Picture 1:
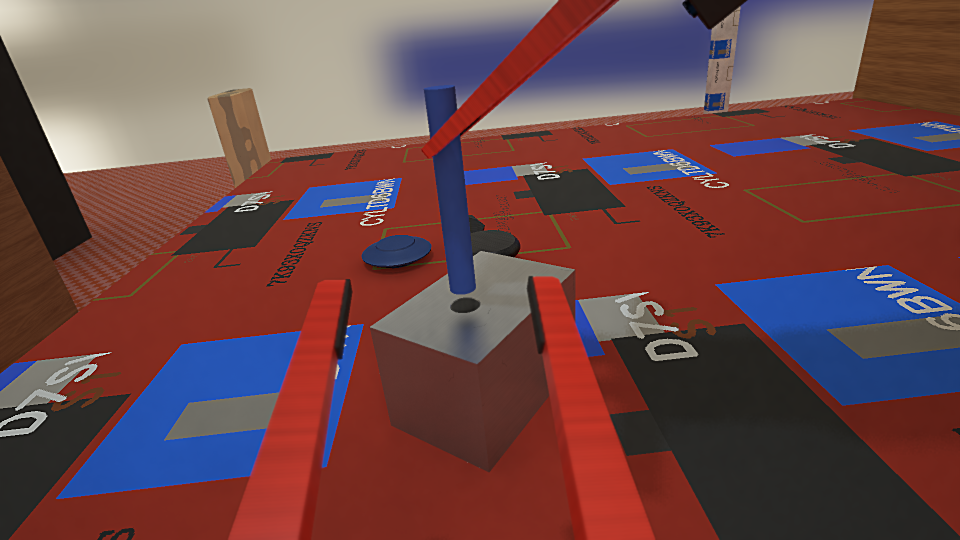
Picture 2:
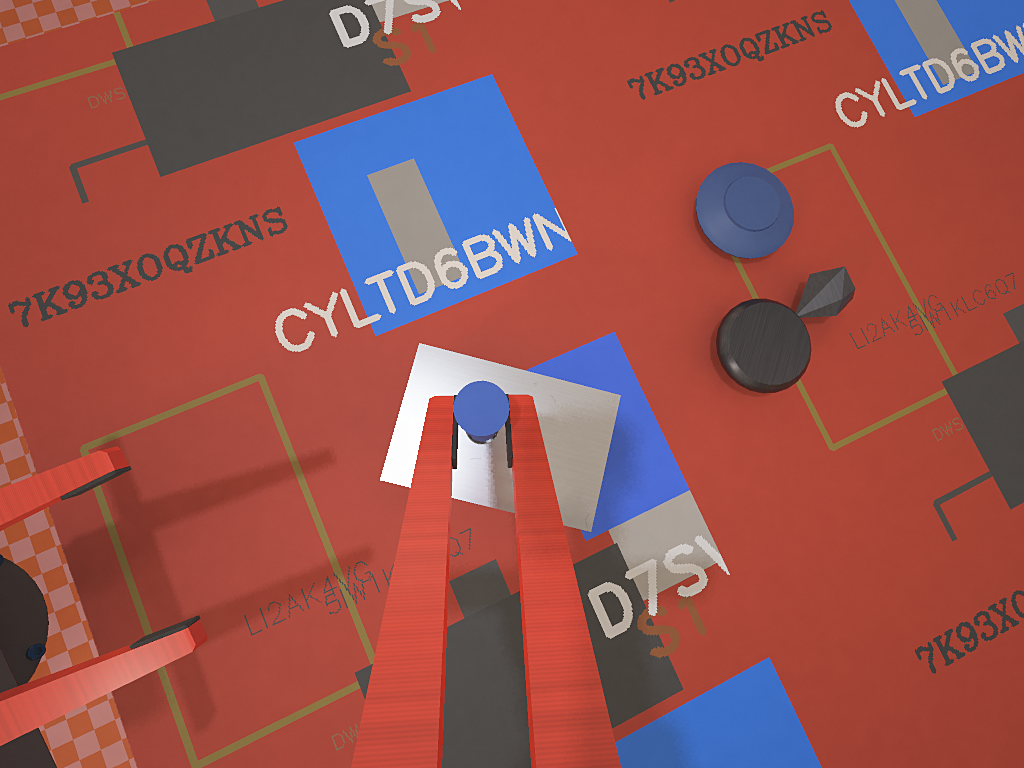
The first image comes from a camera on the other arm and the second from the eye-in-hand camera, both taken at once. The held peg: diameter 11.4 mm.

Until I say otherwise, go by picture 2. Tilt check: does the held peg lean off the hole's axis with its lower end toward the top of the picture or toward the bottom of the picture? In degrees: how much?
0.0°
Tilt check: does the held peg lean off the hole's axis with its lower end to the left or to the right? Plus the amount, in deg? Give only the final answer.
right, 0.1°
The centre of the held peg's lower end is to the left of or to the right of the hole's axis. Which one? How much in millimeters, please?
0 mm
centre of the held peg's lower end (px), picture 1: x=463, y=288
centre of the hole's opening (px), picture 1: x=465, y=305
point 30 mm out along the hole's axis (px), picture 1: x=457, y=242
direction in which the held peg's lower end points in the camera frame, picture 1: [0.09, 0.90, 0.43]
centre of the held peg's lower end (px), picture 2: x=482, y=426
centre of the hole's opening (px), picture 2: x=482, y=427
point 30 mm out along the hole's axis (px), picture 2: x=482, y=423
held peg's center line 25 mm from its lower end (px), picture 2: x=481, y=422
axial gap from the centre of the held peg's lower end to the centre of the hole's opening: 9 mm
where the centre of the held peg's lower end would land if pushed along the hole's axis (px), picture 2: x=482, y=427
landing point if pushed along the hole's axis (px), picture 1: x=465, y=305
